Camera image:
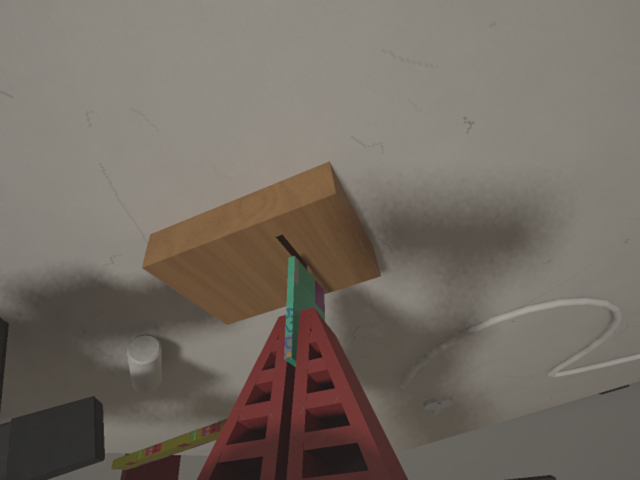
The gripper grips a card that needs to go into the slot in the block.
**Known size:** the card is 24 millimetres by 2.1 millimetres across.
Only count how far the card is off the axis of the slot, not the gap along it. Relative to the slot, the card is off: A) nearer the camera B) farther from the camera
B
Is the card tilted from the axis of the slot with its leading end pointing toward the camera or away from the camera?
toward
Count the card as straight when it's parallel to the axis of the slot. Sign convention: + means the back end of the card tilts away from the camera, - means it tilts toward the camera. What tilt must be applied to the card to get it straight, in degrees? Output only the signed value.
-3
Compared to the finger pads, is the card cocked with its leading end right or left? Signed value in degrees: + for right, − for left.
3
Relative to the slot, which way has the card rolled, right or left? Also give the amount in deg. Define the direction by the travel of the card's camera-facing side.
0°
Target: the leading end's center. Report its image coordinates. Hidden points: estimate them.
(307, 274)
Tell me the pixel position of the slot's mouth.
(296, 256)
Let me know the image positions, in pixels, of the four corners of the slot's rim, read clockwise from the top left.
(275, 236), (282, 234), (314, 273), (307, 275)
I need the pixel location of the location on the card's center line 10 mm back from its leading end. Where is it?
(307, 301)
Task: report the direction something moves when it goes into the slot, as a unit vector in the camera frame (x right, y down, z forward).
[-0.11, -0.77, 0.63]
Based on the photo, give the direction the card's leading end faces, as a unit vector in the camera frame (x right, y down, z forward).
[-0.01, -0.80, 0.60]
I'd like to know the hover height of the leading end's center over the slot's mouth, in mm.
5 mm
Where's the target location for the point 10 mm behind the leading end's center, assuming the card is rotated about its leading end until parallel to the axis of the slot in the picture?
(310, 300)
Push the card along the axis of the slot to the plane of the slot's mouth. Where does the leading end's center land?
(306, 262)
